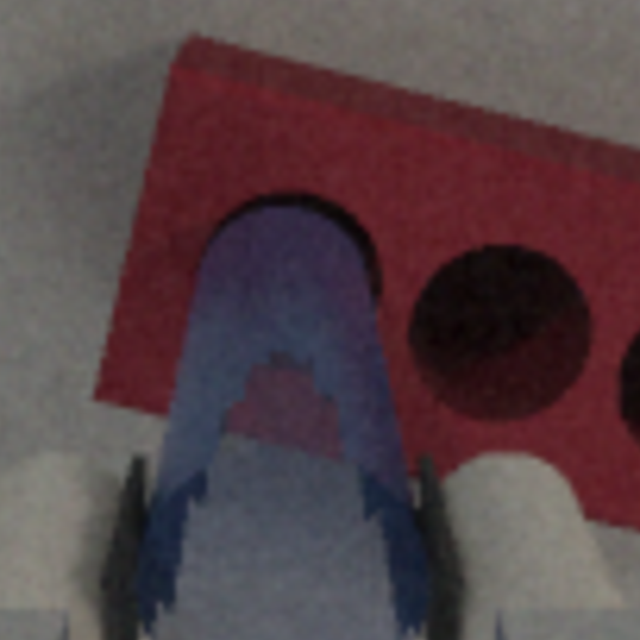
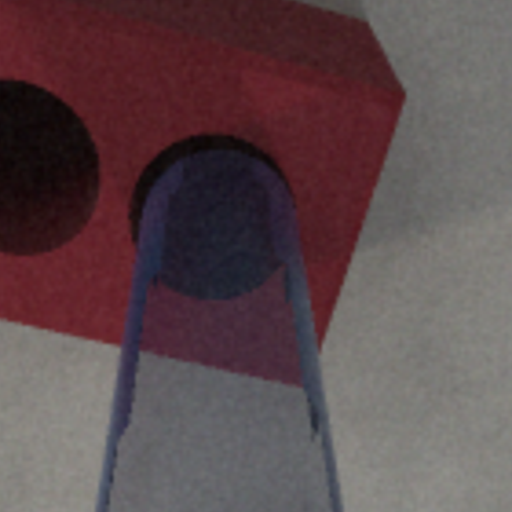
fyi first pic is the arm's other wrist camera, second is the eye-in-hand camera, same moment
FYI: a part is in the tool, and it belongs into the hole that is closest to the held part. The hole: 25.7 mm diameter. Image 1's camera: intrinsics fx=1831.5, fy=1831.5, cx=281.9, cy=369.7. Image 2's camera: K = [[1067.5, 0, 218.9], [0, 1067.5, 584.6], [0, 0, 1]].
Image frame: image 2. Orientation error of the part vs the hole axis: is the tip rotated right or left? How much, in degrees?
0°

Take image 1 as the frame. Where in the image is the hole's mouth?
(289, 282)

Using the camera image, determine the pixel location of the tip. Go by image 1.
(282, 289)

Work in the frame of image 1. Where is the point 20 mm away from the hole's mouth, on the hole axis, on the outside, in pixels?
(290, 315)

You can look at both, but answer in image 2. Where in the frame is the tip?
(219, 228)

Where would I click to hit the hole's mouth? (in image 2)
(212, 221)

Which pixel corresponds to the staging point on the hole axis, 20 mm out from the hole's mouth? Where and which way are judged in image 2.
(212, 272)

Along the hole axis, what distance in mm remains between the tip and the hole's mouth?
4 mm

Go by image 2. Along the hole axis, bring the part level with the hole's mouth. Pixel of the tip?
(219, 219)

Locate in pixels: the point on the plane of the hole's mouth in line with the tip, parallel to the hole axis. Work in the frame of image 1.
(282, 284)

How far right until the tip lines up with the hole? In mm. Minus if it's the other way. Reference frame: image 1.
1
